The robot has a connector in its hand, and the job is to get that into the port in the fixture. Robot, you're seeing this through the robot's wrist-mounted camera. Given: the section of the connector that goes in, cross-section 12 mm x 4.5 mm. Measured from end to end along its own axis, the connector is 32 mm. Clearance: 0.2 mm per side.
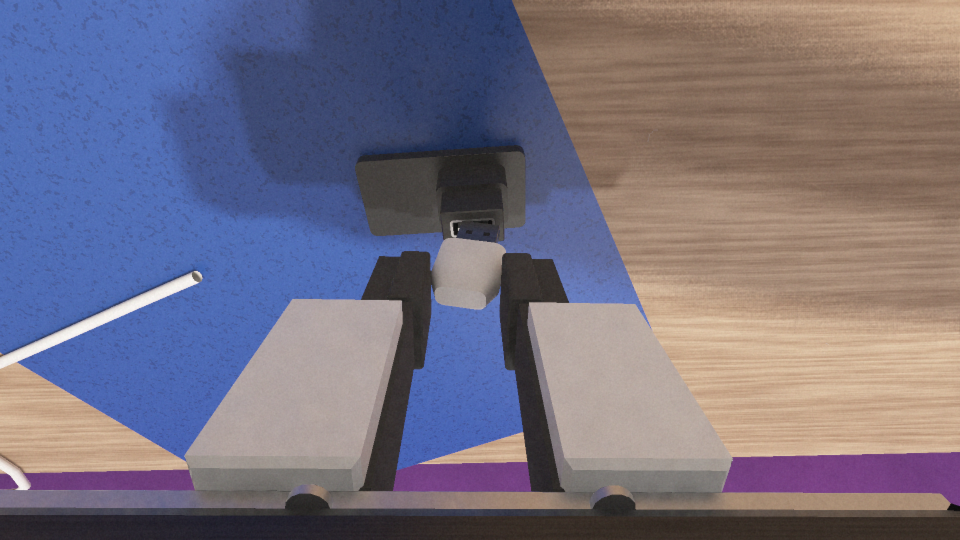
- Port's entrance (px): (472, 227)
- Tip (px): (480, 228)
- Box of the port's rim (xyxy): [452, 219, 493, 235]
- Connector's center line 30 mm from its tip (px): (461, 292)
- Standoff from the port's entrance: 1 mm
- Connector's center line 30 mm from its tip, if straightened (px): (482, 292)
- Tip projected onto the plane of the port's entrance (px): (480, 226)
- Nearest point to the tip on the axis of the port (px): (472, 230)

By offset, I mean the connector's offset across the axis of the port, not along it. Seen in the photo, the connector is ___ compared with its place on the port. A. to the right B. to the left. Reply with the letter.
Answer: A

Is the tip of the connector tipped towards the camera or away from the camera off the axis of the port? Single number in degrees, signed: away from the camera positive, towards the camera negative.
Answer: -1

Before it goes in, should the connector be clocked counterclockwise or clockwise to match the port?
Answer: counterclockwise

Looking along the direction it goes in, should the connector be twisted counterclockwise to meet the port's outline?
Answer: Yes.

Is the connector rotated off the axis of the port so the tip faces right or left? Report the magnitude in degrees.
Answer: Right, 10°

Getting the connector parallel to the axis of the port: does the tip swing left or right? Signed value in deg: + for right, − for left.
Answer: -10

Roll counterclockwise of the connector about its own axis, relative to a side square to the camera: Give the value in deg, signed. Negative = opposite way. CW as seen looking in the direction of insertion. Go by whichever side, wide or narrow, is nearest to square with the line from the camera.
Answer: 12
